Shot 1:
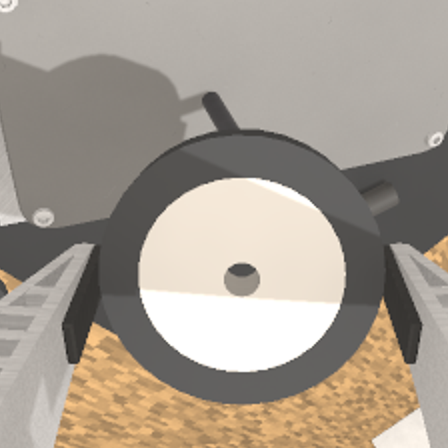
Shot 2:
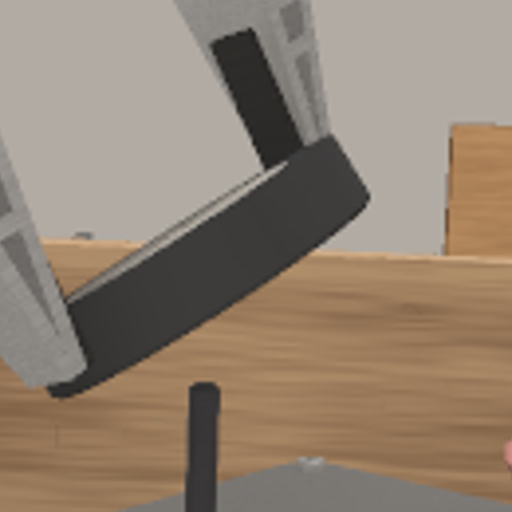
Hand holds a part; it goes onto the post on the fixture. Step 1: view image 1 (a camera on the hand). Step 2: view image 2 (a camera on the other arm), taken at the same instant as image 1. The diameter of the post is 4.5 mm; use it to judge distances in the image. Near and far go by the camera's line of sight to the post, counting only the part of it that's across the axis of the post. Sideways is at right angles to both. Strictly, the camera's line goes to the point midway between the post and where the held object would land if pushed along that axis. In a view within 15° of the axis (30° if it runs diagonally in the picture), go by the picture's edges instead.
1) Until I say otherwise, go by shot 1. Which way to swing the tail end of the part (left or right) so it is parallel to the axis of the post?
right
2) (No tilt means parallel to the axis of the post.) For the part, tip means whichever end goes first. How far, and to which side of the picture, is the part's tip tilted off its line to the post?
6° to the right
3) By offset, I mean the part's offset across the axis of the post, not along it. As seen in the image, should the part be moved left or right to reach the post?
Right
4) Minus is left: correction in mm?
10.5 mm
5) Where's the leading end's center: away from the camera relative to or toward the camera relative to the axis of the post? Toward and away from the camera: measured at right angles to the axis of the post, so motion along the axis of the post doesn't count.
away
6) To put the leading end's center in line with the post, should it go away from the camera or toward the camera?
toward
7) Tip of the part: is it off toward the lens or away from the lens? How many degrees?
Away from the lens, 34°
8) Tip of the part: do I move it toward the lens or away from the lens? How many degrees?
Toward the lens, 34°
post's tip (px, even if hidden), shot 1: (256, 177)
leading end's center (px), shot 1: (242, 261)
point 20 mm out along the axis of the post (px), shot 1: (296, 243)
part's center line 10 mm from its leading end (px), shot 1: (242, 279)
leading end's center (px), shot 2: (214, 298)
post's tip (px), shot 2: (204, 383)
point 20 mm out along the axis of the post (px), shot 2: (210, 245)
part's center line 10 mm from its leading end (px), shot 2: (174, 236)
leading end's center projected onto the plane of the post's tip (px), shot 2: (210, 400)
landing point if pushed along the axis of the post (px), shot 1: (218, 213)
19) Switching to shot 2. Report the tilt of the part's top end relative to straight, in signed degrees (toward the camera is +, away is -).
-4°
